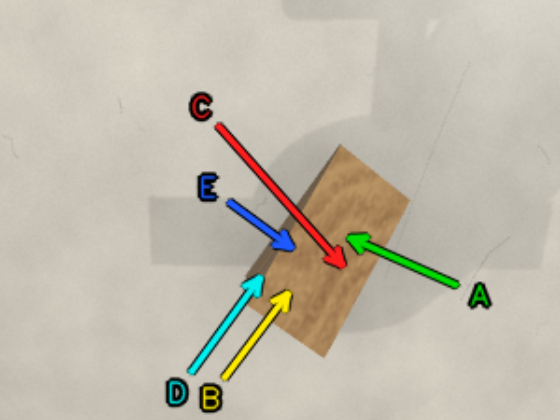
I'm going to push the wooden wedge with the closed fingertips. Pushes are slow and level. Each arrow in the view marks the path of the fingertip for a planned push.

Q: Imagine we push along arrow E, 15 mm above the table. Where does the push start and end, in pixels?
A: From (229, 202) to (291, 247)

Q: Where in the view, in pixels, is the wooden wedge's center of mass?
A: (315, 264)

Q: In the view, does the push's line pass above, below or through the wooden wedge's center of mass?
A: Through it

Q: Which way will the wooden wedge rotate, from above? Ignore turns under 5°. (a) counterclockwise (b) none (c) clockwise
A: b
